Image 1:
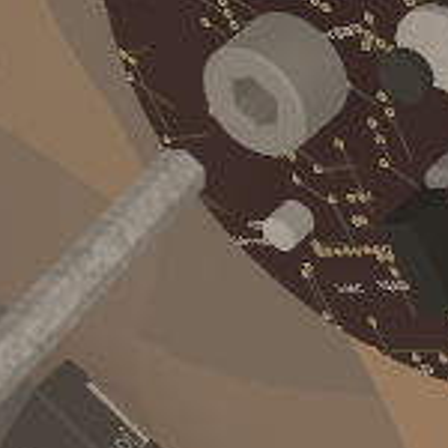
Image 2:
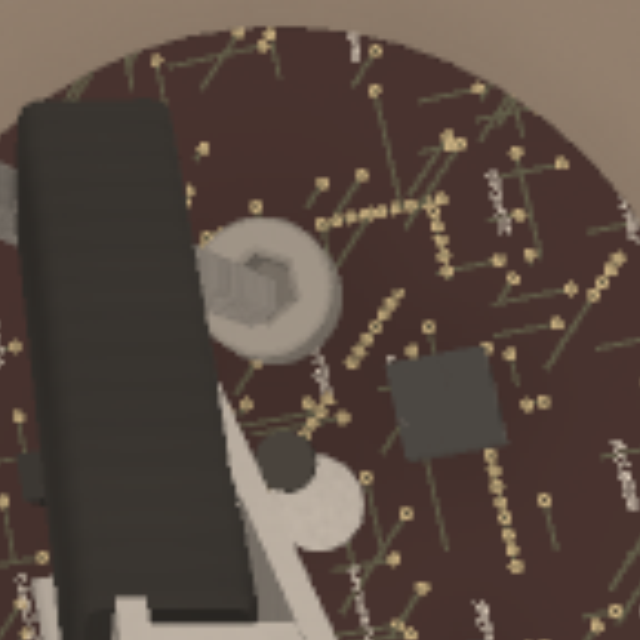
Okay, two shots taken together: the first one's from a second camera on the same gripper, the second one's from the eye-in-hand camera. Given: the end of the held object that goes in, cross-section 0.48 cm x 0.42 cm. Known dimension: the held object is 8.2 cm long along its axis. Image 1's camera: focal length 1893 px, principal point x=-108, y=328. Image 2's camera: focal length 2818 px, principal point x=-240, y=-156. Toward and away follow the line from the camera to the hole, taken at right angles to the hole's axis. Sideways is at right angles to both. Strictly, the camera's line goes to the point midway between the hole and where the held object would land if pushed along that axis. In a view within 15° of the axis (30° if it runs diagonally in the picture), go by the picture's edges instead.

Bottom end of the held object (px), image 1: x=186, y=165
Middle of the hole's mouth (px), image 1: x=251, y=104
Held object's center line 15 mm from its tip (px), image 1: x=83, y=273
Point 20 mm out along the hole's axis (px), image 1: x=111, y=222
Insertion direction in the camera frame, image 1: [0.70, -0.57, 0.43]
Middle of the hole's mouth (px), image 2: x=260, y=285
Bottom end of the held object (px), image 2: x=251, y=297
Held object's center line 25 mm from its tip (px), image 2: x=162, y=263
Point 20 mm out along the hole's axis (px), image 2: x=220, y=254
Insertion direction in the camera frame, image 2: [0.32, 0.26, 0.91]
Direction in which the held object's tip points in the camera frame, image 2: [0.41, 0.24, 0.88]
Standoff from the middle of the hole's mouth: 11.7 mm
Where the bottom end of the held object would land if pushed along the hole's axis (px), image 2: x=273, y=314
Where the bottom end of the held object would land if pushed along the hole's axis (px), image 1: x=267, y=96

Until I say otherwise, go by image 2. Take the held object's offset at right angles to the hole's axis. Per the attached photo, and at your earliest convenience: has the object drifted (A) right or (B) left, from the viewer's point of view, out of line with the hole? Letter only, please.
A

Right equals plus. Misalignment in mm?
0.9 mm

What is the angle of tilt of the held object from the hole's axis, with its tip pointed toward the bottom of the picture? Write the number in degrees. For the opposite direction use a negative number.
-1

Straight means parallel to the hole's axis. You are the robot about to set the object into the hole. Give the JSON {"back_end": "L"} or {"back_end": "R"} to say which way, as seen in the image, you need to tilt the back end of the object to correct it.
{"back_end": "R"}

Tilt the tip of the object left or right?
Left

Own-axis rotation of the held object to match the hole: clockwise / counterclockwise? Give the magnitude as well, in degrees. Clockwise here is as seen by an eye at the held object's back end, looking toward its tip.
8° counterclockwise

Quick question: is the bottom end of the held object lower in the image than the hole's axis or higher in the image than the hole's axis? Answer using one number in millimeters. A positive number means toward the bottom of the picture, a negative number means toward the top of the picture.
2.4
